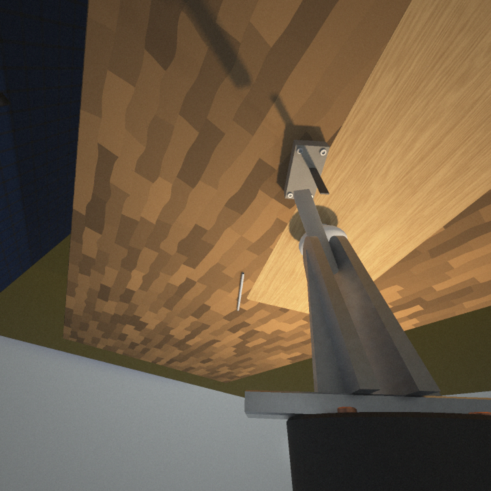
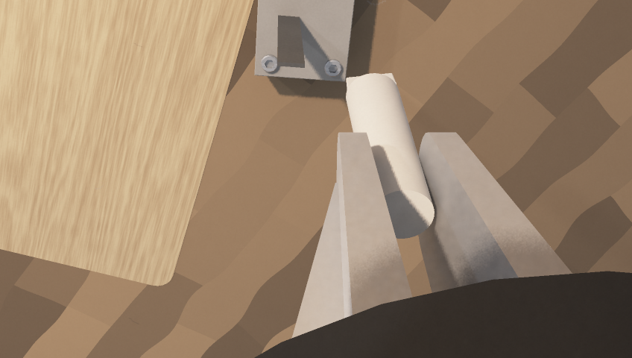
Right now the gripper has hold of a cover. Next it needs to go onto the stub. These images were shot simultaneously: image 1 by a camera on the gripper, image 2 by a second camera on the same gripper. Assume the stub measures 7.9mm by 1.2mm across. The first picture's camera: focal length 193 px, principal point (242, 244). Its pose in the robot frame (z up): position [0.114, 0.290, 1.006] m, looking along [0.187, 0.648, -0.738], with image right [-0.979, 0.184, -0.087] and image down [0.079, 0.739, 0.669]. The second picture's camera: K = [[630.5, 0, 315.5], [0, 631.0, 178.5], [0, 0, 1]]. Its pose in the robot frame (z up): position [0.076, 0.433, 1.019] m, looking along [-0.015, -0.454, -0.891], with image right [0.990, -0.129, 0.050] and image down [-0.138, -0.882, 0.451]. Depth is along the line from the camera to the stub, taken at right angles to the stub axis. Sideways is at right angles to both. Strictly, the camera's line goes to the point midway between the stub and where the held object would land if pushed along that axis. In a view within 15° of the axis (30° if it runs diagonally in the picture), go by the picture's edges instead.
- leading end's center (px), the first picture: (301, 192)
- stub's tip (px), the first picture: (324, 193)
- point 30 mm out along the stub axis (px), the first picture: (333, 212)
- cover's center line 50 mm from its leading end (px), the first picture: (315, 232)
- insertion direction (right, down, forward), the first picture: [0.09, -0.67, 0.74]
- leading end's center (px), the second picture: (369, 86)
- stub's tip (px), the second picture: (291, 64)
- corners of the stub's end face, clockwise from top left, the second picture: (277, 61), (304, 63), (304, 67), (277, 65)
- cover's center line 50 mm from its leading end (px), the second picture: (385, 145)
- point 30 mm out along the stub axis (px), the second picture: (292, 100)
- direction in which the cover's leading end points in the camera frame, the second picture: [0.02, -0.38, 0.92]
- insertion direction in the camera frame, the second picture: [-0.05, -0.45, 0.89]
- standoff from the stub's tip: 6.5 mm
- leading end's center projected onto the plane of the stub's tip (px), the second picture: (367, 78)
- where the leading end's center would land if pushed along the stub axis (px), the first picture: (300, 189)

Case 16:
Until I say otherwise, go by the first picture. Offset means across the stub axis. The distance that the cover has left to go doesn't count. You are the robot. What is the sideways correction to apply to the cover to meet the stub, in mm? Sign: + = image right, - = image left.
+17.4 mm

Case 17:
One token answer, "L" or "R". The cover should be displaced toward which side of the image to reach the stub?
R

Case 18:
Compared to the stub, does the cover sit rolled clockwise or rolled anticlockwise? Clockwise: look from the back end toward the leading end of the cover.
anticlockwise

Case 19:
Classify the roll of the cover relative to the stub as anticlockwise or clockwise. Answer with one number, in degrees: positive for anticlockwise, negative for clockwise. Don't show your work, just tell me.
11

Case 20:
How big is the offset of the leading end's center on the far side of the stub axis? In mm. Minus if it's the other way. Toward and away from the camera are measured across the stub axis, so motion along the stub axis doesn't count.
-14.2

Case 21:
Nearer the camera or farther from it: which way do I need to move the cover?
Farther from it.

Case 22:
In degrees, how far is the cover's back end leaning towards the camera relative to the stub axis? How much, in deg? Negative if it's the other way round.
-6

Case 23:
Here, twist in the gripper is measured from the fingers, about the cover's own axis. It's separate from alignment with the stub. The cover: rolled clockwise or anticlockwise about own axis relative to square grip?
anticlockwise

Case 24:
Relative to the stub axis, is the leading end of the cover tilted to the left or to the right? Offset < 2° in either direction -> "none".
none
